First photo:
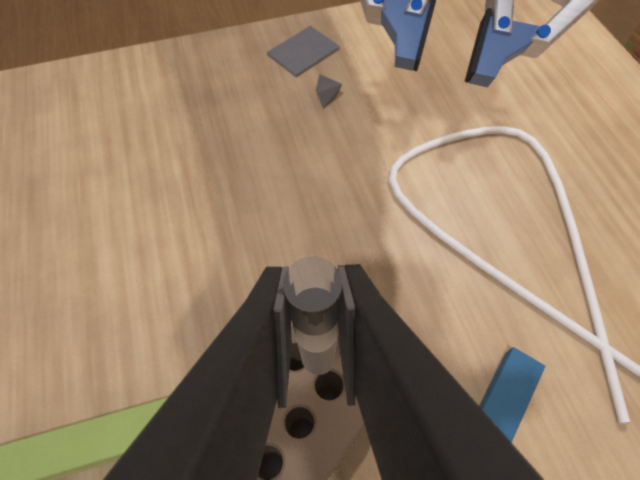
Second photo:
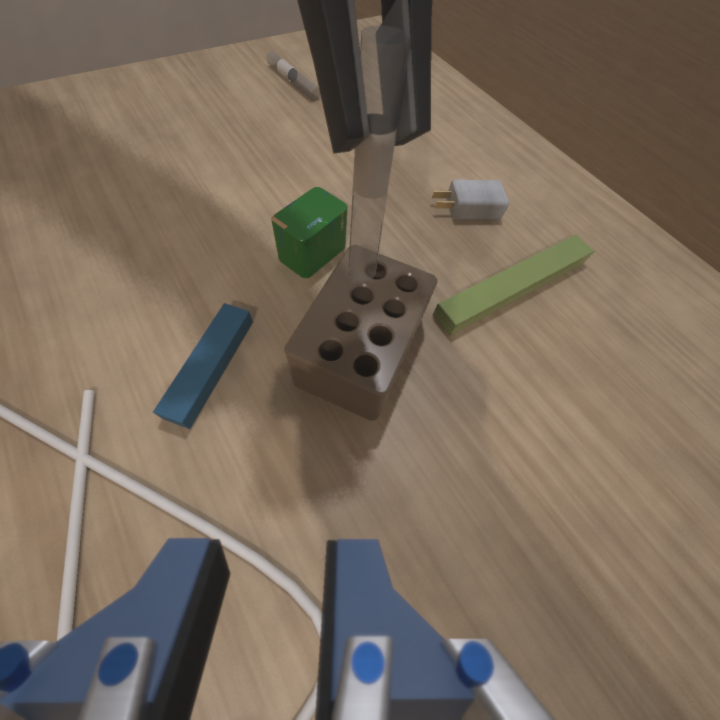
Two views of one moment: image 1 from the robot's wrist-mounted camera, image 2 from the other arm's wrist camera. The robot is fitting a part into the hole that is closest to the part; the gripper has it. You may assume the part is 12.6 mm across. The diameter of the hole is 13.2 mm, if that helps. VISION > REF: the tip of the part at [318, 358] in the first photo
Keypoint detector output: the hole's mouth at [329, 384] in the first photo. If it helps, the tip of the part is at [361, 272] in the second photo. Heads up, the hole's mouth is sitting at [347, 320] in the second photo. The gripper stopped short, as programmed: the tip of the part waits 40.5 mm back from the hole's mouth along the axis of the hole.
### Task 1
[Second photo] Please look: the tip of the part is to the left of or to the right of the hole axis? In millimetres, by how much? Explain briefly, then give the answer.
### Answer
Tip at [361, 272], hole at [347, 320]
Gap along the axis ≈ 40.5 mm
Pushed straight in, it lands at [356, 321]
Its miss has a component of 8.9 px to the right
Scale that way ≈ 1.78 px/mm
Offset = 8.9 / 1.78 = 5.0 mm
Answer: 5.0 mm right
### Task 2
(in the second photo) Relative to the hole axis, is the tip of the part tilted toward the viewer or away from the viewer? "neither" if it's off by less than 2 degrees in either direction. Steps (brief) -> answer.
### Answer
If it were straight, the part would be seen about 41° from end-on
It's seen about 45° from end-on
Its back end leans 45 - 41 = 4° away from the viewer, so its tip points toward the viewer
Answer: Toward
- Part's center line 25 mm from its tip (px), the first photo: [317, 343]
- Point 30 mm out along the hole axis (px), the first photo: [330, 369]
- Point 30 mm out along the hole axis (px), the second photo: [349, 286]
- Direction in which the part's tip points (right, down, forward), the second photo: [-0.07, 0.51, 0.86]
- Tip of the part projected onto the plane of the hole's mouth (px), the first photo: [318, 381]
